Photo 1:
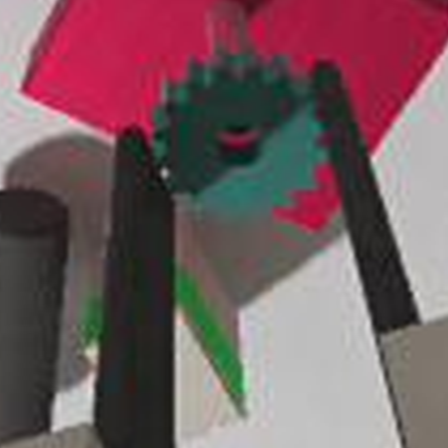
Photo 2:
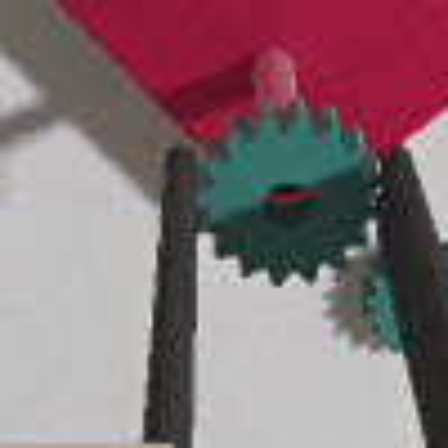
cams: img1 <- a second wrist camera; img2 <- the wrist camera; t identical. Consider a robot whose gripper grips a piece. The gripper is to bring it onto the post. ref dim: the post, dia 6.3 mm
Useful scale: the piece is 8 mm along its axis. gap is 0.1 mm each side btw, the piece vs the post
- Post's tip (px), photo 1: [236, 117]
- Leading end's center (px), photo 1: [237, 121]
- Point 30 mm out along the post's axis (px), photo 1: [248, 225]
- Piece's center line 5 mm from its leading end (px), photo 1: [239, 137]
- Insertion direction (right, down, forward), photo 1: [0.03, -0.42, 0.91]
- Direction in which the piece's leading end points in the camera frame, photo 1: [0.03, -0.42, 0.91]
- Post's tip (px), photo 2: [284, 176]
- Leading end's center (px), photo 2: [285, 179]
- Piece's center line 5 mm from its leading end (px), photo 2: [287, 196]
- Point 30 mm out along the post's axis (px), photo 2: [297, 290]
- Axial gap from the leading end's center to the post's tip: 1.1 mm
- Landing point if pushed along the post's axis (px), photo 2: [284, 176]
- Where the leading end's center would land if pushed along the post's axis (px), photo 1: [236, 117]
